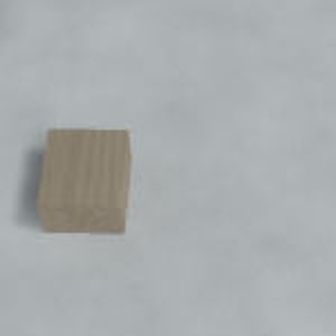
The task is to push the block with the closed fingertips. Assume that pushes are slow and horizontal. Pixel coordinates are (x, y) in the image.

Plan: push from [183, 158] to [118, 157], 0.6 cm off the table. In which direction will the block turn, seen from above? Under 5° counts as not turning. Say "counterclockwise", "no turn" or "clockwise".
counterclockwise
